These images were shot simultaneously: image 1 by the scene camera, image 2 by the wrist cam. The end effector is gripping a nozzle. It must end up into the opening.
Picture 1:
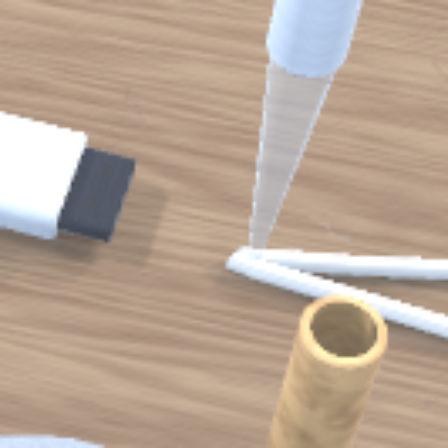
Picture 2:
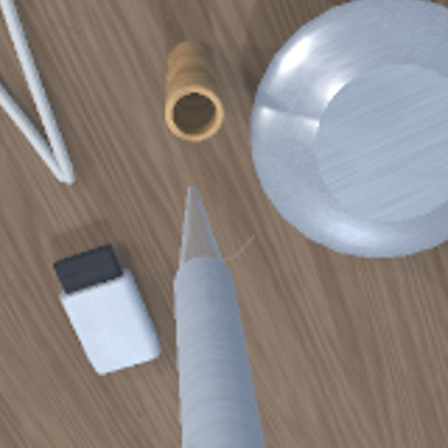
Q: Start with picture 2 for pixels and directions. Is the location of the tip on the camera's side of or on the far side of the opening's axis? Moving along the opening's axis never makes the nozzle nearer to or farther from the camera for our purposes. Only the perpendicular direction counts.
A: Far side

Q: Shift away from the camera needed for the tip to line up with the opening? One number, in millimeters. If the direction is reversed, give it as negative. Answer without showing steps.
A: -16
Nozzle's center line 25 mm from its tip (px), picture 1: (279, 153)
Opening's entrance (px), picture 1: (344, 329)
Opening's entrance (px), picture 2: (194, 114)

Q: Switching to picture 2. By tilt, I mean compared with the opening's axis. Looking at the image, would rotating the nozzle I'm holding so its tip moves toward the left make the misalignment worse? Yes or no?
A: Yes
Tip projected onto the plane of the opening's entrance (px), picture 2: (191, 184)
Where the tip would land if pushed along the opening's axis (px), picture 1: (250, 270)
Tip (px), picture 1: (253, 257)
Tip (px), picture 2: (191, 189)
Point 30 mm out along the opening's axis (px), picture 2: (197, 160)
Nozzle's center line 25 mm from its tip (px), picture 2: (197, 233)
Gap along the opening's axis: 3 mm

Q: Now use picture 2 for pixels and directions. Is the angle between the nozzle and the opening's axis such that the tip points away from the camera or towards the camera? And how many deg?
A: 2° away

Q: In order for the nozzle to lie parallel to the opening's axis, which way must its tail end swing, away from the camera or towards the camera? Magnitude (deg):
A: 2° away
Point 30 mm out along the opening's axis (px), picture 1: (383, 200)

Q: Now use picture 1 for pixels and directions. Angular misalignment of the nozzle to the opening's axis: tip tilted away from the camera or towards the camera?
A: Away

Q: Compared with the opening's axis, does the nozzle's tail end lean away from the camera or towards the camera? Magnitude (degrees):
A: 2° towards

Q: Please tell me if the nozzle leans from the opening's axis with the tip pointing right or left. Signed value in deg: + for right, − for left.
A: -1
